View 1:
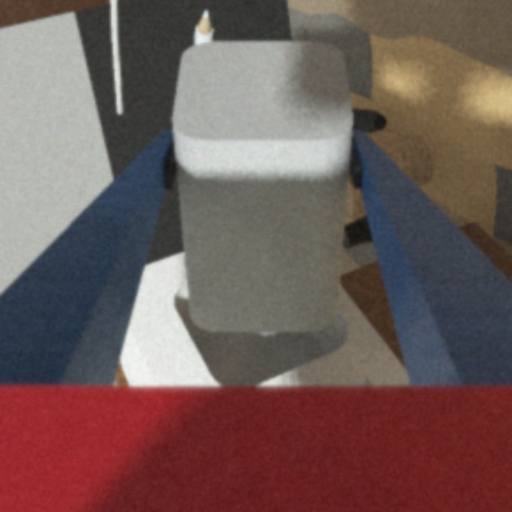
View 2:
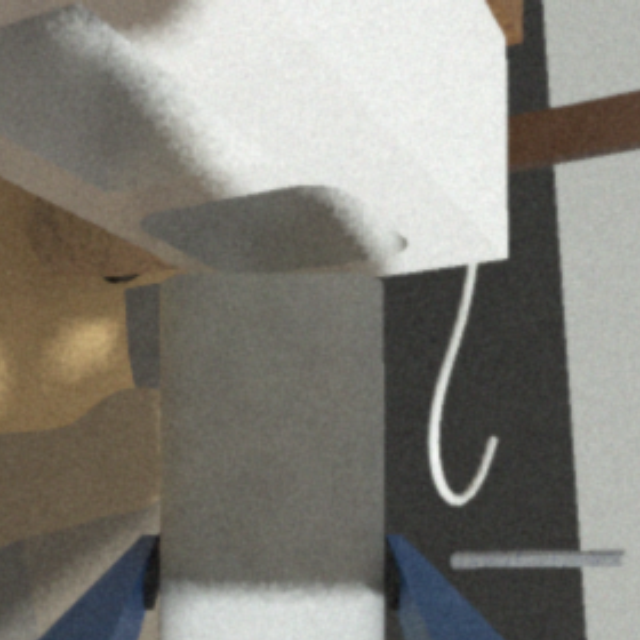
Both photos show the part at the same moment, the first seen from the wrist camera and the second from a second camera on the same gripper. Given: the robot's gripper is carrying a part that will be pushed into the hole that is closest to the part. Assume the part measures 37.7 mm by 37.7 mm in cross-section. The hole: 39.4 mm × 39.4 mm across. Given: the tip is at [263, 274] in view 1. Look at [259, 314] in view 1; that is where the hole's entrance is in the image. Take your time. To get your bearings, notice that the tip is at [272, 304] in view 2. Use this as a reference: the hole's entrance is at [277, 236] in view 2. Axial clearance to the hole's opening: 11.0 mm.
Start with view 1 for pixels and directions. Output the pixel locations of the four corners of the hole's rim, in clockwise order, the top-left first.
[164, 290], [288, 243], [360, 340], [224, 399]
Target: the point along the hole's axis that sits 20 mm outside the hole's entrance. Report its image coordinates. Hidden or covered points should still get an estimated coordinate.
[259, 263]
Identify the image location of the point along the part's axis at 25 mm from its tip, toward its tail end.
[263, 206]
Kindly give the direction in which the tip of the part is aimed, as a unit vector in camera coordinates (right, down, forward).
[0.00, 0.78, 0.62]
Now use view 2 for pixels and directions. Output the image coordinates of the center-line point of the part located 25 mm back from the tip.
[272, 442]
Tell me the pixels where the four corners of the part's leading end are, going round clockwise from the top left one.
[155, 273], [387, 273], [366, 329], [177, 329]
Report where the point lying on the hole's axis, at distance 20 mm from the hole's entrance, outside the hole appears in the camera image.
[277, 348]
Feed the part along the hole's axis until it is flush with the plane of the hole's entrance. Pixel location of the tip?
[272, 244]
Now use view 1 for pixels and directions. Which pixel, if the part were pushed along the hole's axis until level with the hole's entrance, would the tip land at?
[263, 301]
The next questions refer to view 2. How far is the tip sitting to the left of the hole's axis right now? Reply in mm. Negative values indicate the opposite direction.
1
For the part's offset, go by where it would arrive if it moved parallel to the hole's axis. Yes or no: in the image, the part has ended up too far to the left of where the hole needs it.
Yes
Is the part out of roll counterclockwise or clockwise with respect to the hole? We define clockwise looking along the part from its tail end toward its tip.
Clockwise
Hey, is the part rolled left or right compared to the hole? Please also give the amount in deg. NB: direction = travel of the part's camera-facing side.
27° right
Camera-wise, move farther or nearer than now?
Nearer
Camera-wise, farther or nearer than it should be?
Farther
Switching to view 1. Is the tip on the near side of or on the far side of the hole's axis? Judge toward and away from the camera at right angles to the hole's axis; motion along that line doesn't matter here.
Far side
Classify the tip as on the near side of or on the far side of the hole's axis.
Far side
